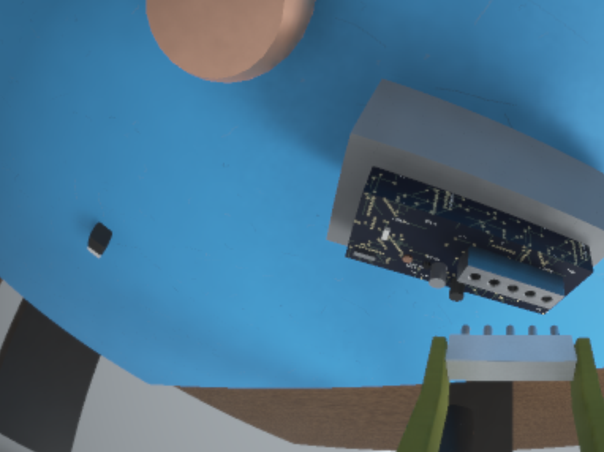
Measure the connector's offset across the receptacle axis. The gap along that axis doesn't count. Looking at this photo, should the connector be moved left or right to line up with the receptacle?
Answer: It should be moved right.

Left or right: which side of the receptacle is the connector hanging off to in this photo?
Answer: left

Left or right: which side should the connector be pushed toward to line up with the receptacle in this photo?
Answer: right

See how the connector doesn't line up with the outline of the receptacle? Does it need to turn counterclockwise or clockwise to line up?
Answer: clockwise

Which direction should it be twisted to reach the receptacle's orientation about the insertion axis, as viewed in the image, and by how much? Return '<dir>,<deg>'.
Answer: clockwise,27

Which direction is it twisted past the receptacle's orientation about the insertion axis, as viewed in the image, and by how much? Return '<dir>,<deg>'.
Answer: counterclockwise,27

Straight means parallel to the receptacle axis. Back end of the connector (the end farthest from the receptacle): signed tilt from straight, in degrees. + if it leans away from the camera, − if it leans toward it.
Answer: -24°

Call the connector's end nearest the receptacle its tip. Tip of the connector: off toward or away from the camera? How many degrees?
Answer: Away, 24°

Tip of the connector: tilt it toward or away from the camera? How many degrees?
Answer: Toward, 24°
